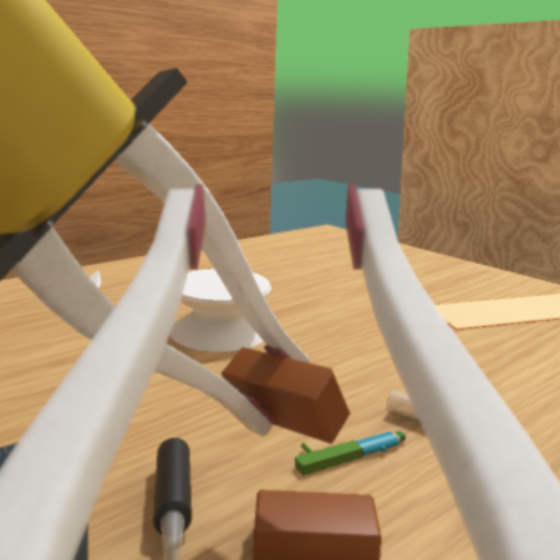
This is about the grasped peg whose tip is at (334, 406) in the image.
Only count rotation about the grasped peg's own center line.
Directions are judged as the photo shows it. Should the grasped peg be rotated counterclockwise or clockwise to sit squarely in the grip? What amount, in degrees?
counterclockwise, 13.6°
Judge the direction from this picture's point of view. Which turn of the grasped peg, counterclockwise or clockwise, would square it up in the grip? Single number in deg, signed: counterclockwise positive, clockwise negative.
13.6
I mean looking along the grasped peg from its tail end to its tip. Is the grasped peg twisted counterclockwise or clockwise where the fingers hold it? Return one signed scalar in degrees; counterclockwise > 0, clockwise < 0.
13.6
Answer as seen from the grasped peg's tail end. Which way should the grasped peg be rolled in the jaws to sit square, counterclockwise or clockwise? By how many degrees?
clockwise, 13.6°
